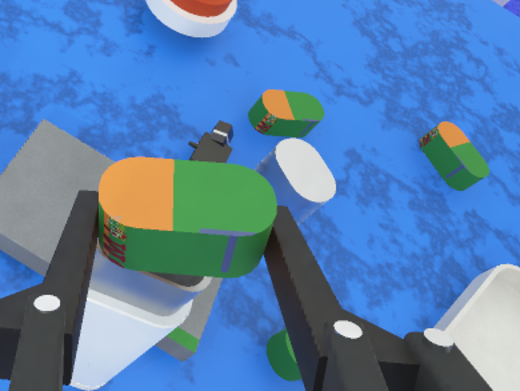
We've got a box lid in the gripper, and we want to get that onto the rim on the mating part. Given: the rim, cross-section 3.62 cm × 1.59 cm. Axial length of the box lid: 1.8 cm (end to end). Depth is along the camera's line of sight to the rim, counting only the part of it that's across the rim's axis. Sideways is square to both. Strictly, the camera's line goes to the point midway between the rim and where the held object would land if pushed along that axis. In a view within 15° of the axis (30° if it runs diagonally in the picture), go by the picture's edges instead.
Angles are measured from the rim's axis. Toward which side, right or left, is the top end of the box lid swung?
left
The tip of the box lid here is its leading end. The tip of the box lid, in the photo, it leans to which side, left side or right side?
right
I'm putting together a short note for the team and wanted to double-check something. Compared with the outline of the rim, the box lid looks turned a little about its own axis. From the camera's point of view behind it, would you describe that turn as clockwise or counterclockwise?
Counterclockwise
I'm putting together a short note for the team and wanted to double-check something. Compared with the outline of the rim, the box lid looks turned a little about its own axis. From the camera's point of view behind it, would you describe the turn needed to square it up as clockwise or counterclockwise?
Clockwise
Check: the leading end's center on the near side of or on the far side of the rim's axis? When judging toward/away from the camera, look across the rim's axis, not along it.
near side
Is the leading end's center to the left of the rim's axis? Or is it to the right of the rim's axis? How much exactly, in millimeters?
right, 2.9 mm
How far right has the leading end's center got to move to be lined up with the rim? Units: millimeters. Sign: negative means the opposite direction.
-2.9
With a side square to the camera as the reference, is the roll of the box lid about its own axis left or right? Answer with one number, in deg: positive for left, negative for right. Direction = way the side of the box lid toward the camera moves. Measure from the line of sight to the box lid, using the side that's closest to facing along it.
-7
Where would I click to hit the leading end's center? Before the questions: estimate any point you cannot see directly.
[180, 237]
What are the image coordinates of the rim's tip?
[154, 249]
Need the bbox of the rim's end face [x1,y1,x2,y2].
[92, 210, 213, 291]
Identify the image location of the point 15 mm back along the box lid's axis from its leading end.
[185, 201]
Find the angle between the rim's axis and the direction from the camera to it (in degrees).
32°
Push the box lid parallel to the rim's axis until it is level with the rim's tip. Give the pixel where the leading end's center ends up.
[155, 264]
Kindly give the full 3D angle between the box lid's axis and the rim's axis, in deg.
19°
